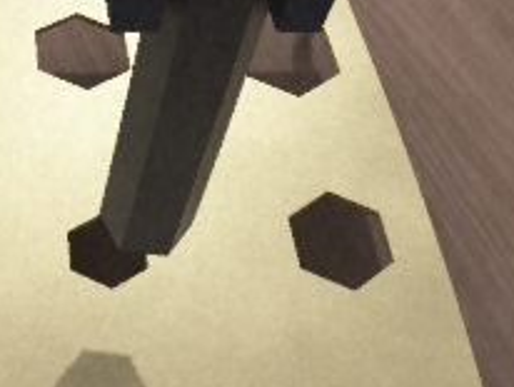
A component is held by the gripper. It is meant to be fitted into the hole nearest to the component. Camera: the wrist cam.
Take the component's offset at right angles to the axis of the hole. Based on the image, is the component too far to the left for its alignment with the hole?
No

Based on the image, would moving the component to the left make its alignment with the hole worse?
No

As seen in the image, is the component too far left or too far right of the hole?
Too far right

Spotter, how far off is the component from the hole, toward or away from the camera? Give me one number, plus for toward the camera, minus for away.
+4.1 mm

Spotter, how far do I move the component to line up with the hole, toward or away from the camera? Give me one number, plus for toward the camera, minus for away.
-4.1 mm

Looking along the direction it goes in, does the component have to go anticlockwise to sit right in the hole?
No

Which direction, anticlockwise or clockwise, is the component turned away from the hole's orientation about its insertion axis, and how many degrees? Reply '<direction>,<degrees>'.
anticlockwise,19.5
